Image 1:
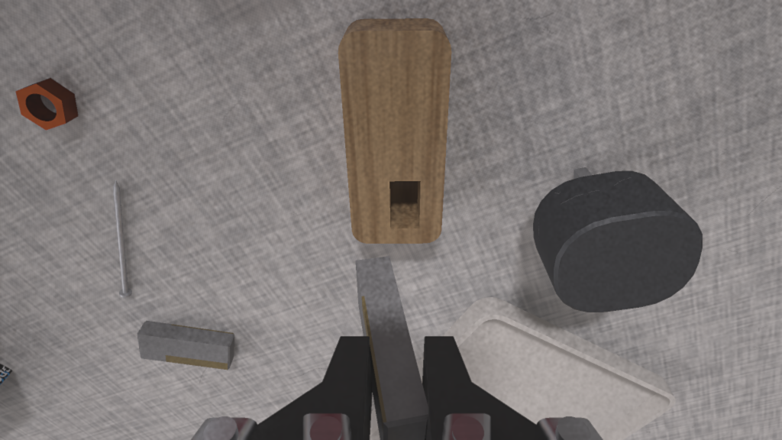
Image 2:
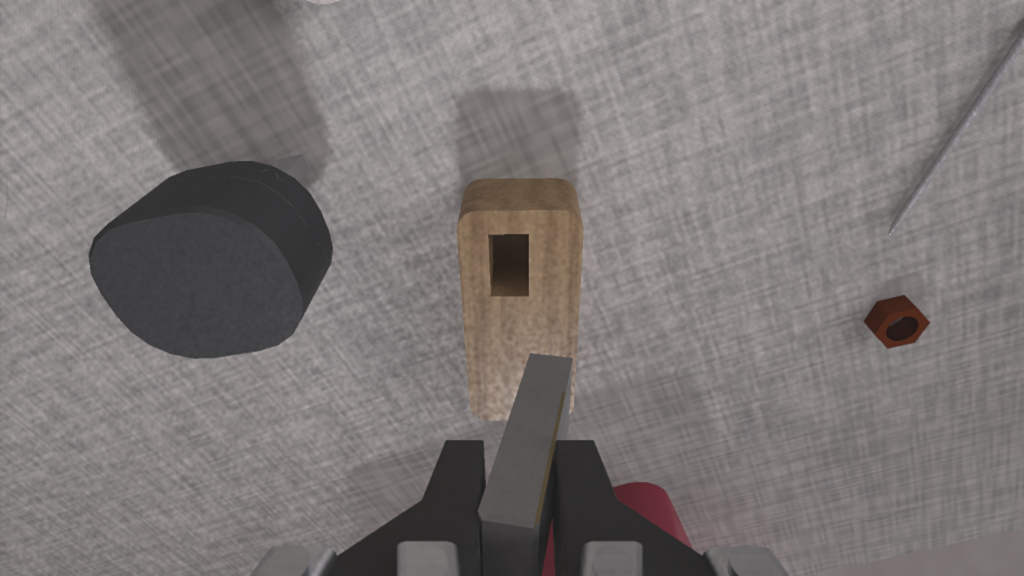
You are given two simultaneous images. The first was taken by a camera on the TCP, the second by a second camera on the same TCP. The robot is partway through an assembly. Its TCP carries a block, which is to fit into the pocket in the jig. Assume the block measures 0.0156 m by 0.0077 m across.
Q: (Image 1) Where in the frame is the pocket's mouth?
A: [405, 205]

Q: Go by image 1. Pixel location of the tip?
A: [372, 279]

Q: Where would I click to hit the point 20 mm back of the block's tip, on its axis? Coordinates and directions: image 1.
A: [387, 352]

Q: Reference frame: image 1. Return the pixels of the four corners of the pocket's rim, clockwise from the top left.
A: [389, 181], [420, 181], [419, 228], [390, 228]

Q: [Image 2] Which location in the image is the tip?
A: [550, 389]

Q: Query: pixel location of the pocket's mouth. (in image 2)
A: [509, 266]

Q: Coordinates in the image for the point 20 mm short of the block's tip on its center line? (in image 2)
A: [531, 464]

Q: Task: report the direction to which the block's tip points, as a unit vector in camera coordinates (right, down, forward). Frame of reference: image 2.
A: [0.19, -0.43, 0.88]

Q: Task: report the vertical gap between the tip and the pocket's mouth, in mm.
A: 39

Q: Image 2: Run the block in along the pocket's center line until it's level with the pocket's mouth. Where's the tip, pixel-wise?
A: [543, 277]

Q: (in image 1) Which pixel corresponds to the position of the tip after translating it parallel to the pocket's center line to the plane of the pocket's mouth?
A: [378, 196]

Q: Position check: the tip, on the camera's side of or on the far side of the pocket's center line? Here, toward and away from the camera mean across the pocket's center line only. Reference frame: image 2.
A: Far side

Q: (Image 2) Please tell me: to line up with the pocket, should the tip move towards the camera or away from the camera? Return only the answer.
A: Towards

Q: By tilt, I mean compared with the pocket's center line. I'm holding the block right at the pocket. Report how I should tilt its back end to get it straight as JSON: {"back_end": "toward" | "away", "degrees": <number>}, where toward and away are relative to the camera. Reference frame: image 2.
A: {"back_end": "away", "degrees": 7}

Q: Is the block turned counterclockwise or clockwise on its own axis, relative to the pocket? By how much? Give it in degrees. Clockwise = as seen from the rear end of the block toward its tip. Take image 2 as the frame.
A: 0 degrees

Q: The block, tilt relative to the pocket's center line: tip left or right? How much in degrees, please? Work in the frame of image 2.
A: 11 degrees right

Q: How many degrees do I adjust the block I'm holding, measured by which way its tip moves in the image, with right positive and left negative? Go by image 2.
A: -11°
